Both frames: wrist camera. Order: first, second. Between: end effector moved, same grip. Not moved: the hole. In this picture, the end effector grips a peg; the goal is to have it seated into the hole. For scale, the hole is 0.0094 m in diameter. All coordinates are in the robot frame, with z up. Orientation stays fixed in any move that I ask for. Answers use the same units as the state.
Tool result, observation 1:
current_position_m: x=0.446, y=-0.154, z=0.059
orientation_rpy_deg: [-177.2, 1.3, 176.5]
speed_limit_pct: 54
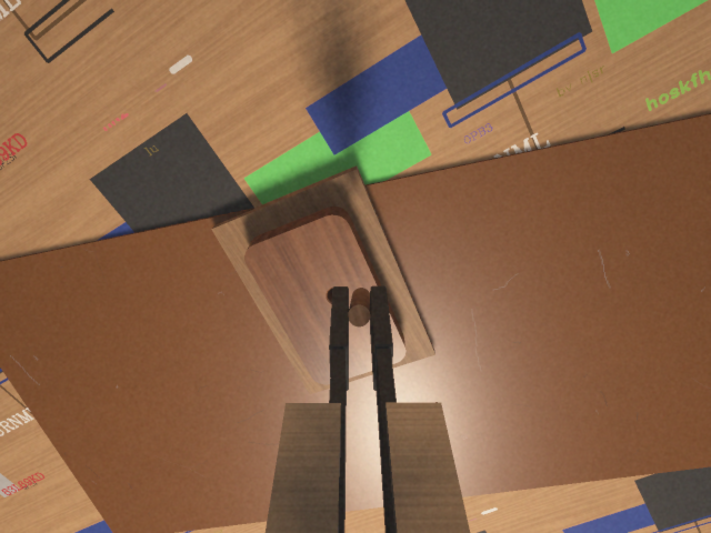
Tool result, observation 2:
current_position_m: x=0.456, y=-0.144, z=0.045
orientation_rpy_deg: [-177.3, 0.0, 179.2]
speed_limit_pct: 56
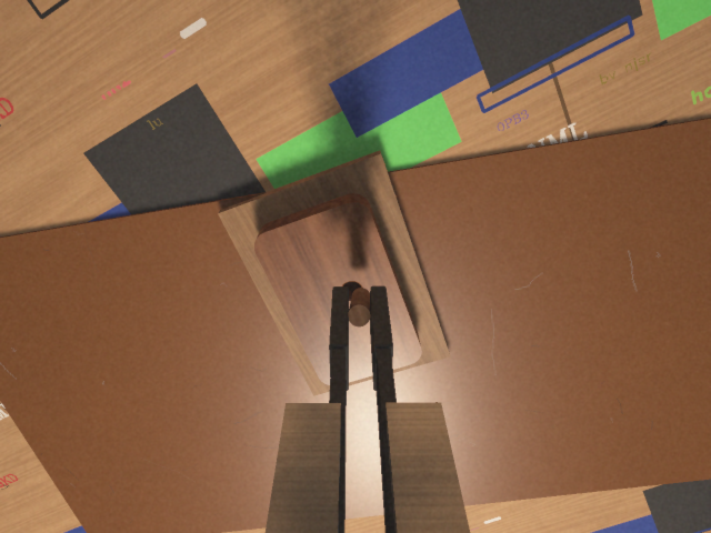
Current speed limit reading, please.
56%
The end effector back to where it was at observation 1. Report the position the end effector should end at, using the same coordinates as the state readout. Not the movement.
x=0.446, y=-0.154, z=0.059
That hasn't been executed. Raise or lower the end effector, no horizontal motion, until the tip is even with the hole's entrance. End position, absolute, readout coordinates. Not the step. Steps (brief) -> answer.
Now at x=0.456, y=-0.144, z=0.045
Move by x=0.000, y=0.000, z=-0.009
x: 0.456 + 0.000 = 0.456
y: -0.144 + 0.000 = -0.144
z: 0.045 - 0.009 = 0.036
Answer: x=0.456, y=-0.144, z=0.036
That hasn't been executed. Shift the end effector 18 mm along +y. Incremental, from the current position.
x=0.000, y=0.018, z=0.000
